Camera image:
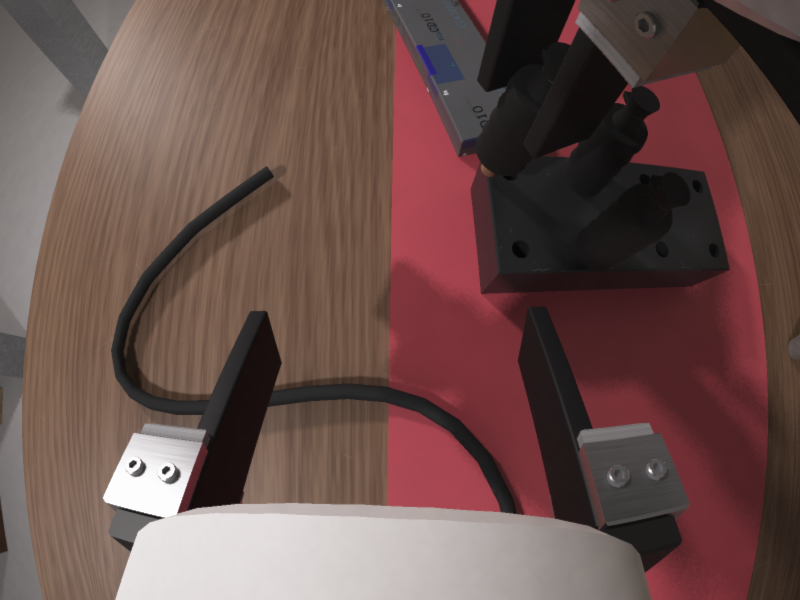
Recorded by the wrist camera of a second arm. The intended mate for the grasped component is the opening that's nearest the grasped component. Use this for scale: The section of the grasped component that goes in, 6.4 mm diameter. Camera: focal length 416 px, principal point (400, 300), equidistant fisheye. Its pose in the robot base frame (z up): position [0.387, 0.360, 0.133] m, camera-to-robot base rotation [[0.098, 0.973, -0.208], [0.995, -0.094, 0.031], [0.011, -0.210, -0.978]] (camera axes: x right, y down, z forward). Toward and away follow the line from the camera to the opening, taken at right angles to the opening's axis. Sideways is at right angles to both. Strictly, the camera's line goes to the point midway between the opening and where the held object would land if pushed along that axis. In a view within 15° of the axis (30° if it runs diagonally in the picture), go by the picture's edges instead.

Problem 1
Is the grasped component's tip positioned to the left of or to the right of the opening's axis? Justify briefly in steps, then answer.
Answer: Bottom at (489, 169), opening at (509, 172)
Gap along the axis ≈ 2.8 mm
Pushed straight in, it lands at (487, 173)
Its miss has a component of 20.1 px to the left
Scale that way ≈ 2.72 px/mm
Offset = 20.1 / 2.72 = 7.4 mm
Final answer: left

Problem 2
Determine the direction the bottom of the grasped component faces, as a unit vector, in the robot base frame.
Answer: [-0.11, -0.06, -0.99]

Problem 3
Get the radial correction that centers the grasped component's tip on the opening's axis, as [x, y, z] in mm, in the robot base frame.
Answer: [0.3, 8.5, 0.0]

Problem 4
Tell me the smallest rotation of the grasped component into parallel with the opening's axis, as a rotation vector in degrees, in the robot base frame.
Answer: [4, -6, 0]

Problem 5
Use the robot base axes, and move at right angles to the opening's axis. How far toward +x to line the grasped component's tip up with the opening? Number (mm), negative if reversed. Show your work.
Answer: Move to the right ≈ 7.4 mm, along [0.53, 0.85, 0.00]
Move away from the viewer ≈ 4.3 mm, along [-0.85, 0.53, 0.00]
x: 7.4 × 0.53 + 4.3 × -0.85 = 0.3 mm
Final answer: +0.3

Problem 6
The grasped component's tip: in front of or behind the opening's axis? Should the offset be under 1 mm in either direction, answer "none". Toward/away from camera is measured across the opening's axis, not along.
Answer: in front

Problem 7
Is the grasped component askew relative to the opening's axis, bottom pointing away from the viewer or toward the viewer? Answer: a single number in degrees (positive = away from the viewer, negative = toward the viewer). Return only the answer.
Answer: +4

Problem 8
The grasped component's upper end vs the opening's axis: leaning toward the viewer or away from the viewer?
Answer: toward

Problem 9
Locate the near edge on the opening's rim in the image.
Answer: (506, 179)

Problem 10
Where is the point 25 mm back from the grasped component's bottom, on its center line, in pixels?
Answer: (511, 137)

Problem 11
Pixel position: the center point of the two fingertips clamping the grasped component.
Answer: (532, 109)

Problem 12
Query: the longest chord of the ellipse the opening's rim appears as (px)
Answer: 18

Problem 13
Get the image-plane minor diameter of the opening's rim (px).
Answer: 14

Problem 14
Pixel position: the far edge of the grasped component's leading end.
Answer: (492, 162)

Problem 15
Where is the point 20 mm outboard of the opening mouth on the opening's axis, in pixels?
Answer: (524, 143)

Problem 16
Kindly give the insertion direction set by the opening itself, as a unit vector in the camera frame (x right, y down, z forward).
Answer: [-0.01, 0.21, 0.98]

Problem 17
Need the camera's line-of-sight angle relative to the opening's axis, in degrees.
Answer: 33

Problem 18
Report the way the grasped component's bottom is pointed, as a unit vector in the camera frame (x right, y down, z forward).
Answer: [-0.08, 0.11, 0.99]

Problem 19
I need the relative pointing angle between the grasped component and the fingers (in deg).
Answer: 7

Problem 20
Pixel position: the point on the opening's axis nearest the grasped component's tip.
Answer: (511, 169)
